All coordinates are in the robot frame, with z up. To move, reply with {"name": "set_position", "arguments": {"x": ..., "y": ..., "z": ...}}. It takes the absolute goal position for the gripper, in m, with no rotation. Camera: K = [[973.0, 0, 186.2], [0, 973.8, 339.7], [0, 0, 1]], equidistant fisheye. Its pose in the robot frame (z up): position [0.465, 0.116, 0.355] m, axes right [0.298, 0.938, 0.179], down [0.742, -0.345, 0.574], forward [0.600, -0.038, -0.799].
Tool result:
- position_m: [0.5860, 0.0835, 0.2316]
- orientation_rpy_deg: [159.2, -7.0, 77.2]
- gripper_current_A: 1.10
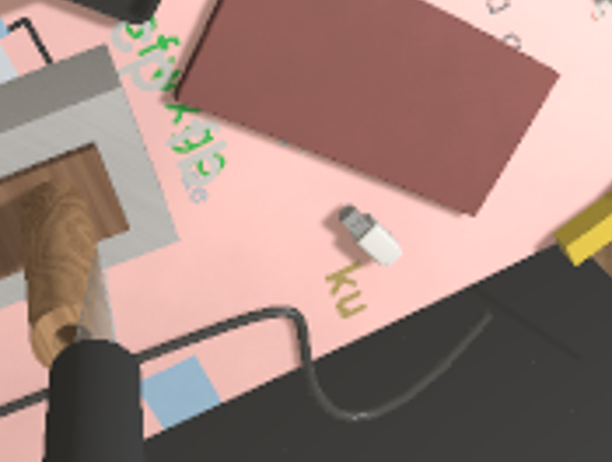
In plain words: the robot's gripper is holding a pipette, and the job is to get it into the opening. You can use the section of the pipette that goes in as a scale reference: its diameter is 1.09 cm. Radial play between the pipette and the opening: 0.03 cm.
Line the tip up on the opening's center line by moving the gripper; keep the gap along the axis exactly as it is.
{"name": "set_position", "arguments": {"x": 0.6188, "y": 0.0653, "z": 0.2316}}
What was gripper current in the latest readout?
1.10 A
